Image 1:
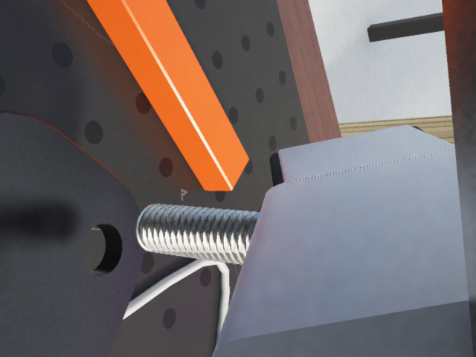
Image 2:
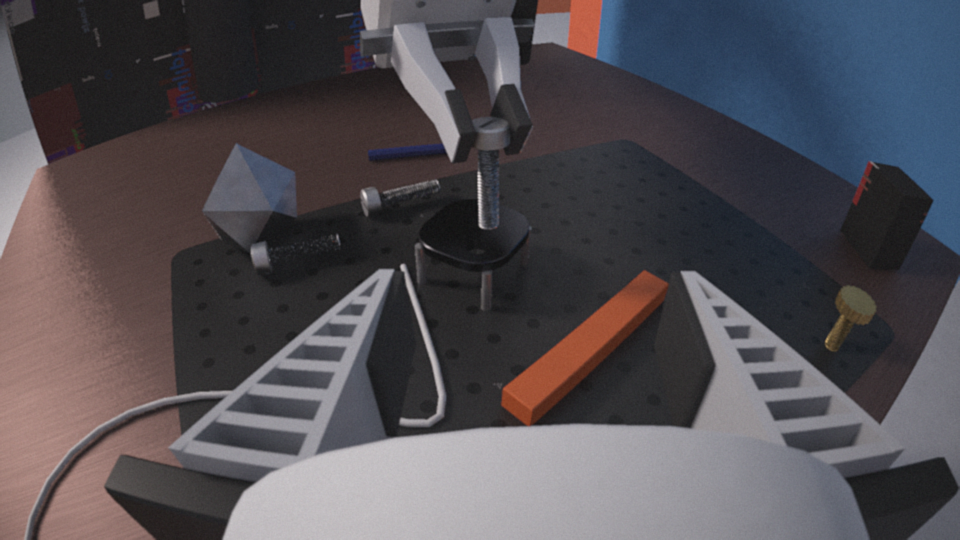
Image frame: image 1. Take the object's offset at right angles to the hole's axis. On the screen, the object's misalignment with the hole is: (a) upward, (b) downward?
(a) upward
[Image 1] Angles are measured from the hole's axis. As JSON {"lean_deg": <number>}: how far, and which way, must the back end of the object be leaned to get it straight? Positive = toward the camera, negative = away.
{"lean_deg": -3}
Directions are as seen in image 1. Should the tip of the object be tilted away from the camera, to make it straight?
No
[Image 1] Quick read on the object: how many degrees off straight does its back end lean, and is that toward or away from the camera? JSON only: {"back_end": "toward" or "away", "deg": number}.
{"back_end": "toward", "deg": 3}
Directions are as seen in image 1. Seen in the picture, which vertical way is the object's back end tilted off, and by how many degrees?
Down, 2°
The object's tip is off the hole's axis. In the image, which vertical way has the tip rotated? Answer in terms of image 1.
Up
